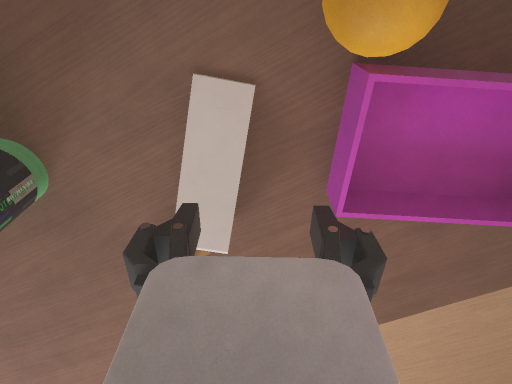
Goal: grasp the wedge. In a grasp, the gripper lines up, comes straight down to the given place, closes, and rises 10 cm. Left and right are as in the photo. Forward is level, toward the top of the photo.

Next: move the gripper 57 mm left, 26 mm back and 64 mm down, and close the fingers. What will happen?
A finger hits the wedge on the way in.

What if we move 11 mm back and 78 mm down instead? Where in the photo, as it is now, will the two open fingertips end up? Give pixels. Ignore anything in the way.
[217, 171] and [295, 172]

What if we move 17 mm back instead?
[202, 241] and [308, 243]

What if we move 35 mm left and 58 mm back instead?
[154, 290] and [249, 292]

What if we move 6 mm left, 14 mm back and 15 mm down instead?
[195, 221] and [295, 223]
